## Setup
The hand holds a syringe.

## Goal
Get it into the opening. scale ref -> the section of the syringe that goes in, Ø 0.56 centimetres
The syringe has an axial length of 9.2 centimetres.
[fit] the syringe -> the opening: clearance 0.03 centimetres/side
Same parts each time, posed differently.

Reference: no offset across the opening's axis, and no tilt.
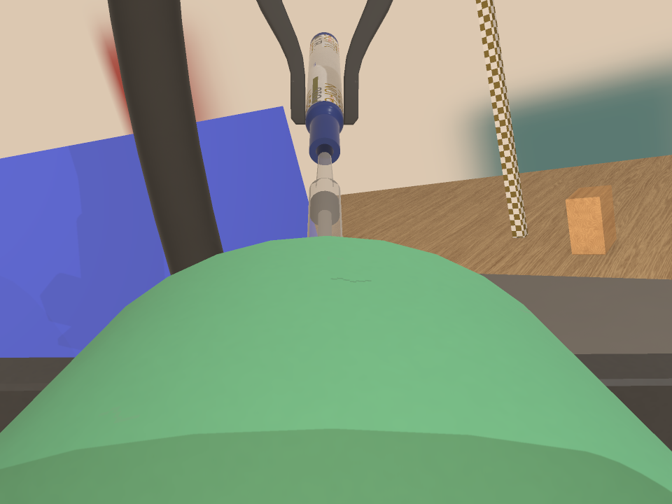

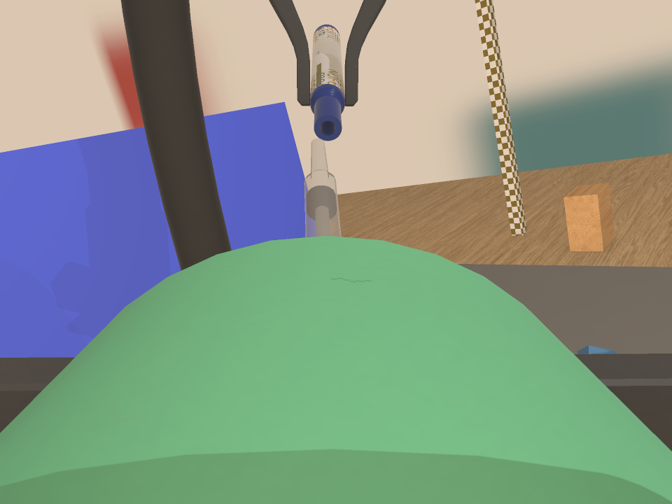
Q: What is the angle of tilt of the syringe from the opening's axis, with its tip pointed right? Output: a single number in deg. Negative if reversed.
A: -2.6

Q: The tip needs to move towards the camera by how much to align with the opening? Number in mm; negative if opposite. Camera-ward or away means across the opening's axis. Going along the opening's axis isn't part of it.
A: -8.6

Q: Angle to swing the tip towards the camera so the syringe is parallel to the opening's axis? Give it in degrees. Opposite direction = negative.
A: -6.9
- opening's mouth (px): (327, 128)

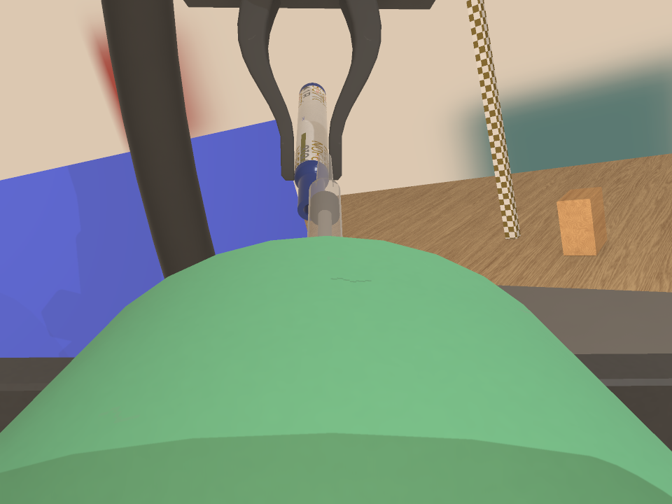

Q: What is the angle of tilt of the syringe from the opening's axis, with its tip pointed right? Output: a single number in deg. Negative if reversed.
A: 0.8

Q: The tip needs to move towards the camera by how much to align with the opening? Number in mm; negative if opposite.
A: -26.6

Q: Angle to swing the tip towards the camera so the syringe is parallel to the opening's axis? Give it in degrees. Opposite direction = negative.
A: 0.0
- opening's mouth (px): (311, 210)

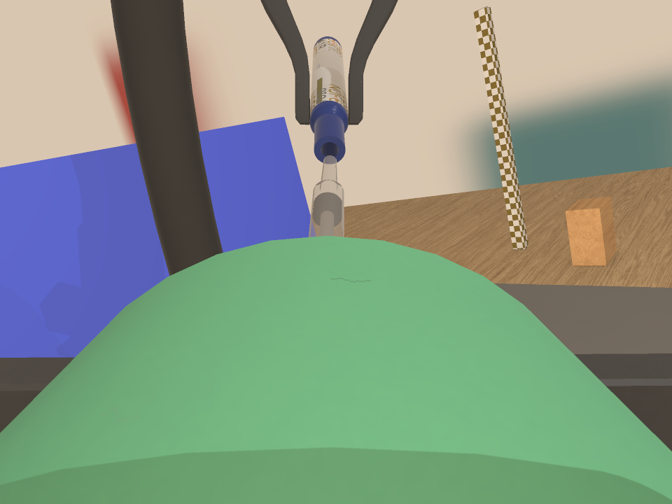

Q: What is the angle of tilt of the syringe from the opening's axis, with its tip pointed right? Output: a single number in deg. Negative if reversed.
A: 2.0

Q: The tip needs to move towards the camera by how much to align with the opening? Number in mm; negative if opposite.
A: 2.4

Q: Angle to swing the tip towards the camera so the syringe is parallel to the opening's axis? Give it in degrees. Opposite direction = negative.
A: 0.1
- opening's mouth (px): (329, 150)

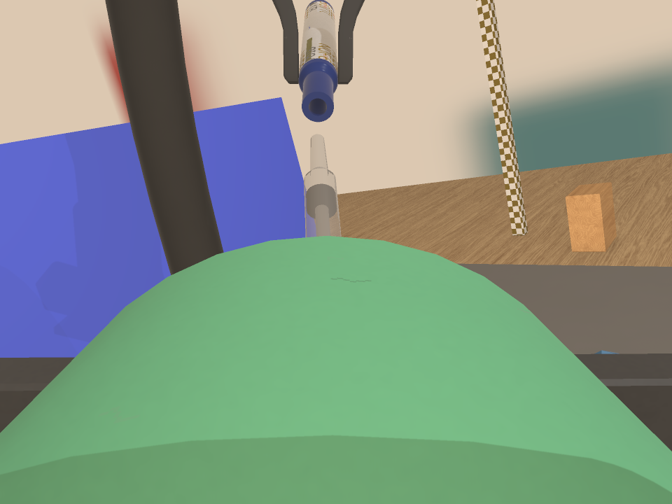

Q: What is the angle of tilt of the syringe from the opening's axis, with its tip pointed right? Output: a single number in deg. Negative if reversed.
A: -3.0

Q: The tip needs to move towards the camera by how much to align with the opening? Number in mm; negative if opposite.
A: 6.0

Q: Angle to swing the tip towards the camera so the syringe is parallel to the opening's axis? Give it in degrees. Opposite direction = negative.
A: -8.9
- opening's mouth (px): (317, 107)

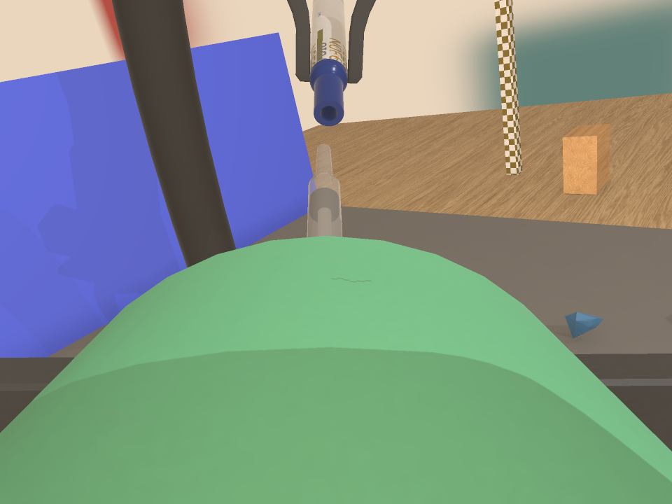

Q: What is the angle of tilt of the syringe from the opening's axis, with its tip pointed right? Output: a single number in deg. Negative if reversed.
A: -0.6

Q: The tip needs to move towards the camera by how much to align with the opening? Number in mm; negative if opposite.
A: 1.5

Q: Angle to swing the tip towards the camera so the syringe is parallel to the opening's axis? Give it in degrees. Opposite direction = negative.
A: 4.5
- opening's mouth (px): (328, 113)

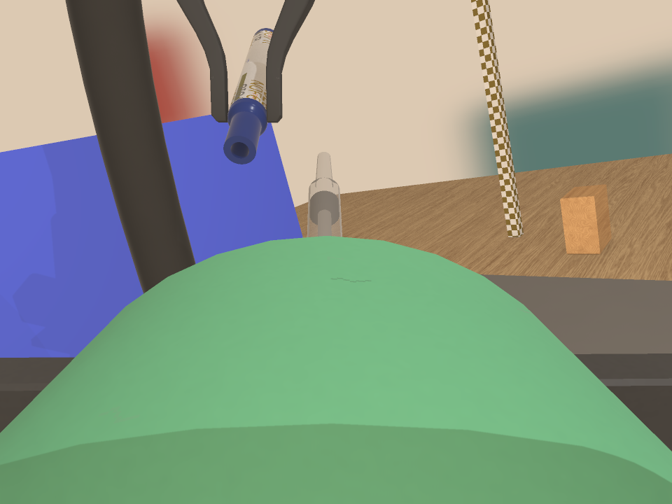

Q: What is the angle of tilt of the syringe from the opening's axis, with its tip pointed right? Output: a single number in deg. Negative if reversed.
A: -0.3

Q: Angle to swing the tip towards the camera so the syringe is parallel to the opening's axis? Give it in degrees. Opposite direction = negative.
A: 0.0
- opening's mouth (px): (239, 150)

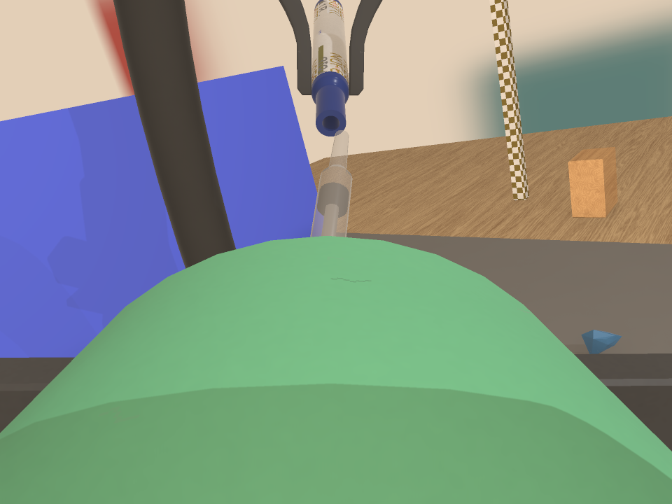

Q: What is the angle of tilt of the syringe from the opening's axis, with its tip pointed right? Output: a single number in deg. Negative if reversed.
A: 6.7

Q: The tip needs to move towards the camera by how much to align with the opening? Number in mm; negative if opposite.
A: -5.2

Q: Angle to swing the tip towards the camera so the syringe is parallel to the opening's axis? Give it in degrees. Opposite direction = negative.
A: -6.4
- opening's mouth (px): (330, 123)
